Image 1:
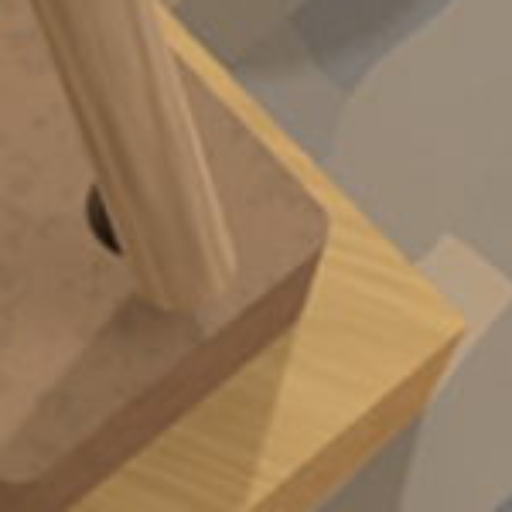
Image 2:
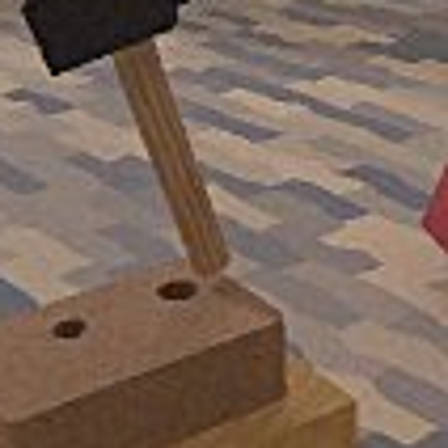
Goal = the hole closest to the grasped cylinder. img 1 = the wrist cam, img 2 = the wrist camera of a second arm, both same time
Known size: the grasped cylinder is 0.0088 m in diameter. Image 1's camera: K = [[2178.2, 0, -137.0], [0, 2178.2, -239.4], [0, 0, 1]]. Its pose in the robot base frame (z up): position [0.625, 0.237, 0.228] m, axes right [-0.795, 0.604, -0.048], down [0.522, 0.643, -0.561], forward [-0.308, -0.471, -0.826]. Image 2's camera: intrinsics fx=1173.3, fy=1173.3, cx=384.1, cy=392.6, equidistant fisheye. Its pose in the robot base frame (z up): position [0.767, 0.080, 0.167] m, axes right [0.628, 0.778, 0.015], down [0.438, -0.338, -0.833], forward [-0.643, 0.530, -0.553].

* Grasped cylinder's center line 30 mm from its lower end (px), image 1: (109, 52)
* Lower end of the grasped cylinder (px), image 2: (211, 262)
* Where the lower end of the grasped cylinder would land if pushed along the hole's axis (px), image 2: (212, 283)
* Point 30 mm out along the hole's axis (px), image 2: (168, 163)
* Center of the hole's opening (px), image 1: (137, 210)
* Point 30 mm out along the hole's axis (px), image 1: (159, 58)
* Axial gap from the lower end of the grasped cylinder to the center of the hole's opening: 5 mm
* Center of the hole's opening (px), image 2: (178, 290)
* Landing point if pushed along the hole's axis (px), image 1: (178, 288)
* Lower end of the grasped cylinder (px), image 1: (183, 266)
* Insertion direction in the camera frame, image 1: [0.05, 0.56, 0.83]
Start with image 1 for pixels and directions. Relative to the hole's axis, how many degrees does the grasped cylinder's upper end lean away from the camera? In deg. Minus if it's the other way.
+8
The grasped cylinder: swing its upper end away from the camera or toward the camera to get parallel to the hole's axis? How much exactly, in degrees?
Toward, 8 deg
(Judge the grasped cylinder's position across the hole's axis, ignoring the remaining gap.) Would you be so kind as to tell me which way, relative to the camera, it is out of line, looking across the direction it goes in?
Toward the camera
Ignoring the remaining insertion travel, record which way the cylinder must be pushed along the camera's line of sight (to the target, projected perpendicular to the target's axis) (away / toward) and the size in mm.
Away, 6 mm
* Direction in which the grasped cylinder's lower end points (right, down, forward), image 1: [0.28, 0.69, 0.66]
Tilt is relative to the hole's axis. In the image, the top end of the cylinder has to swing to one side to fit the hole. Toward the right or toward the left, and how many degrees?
Toward the right, 16°
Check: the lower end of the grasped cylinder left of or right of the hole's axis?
Right
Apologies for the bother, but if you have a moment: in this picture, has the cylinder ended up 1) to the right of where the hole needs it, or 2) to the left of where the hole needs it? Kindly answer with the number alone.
1
